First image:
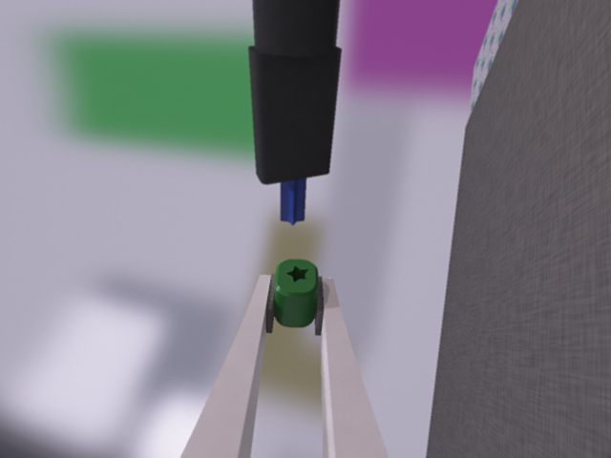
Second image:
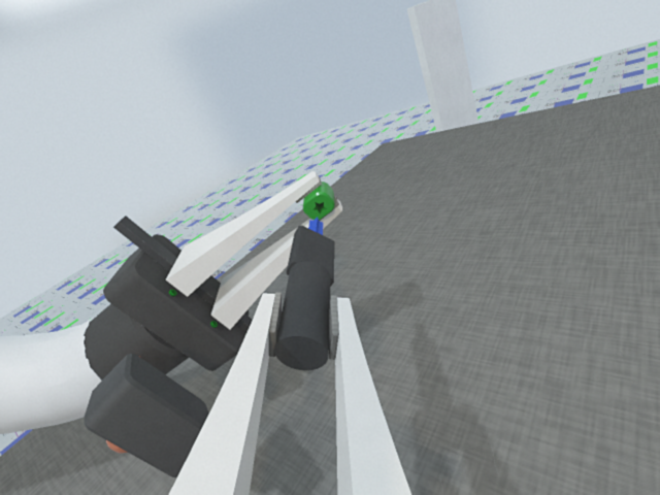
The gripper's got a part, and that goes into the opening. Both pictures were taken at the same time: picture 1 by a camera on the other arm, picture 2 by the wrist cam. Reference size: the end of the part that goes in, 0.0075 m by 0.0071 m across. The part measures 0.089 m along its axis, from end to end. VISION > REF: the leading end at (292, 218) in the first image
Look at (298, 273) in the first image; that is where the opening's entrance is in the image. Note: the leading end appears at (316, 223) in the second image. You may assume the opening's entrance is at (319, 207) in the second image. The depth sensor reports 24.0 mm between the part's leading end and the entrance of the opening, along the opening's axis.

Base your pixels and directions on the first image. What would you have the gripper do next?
Swing the part's tail end 2.0° away from the camera, pivoting on its leading end. Twist it 23.1° clockwise, as seen from its tail end. Shift the part 3 mm right. Then guide it straight in.
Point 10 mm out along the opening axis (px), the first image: (299, 252)
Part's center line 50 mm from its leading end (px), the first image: (296, 35)
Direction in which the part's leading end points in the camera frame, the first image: [-0.04, 0.77, 0.64]
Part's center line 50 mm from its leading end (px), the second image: (309, 280)
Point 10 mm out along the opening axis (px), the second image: (319, 215)
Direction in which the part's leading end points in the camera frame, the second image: [0.02, -0.54, 0.84]
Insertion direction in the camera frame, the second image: [-0.02, -0.53, 0.85]
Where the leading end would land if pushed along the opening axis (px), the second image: (316, 203)
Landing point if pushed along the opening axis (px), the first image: (290, 273)
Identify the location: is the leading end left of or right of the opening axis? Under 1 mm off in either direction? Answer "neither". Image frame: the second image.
Left
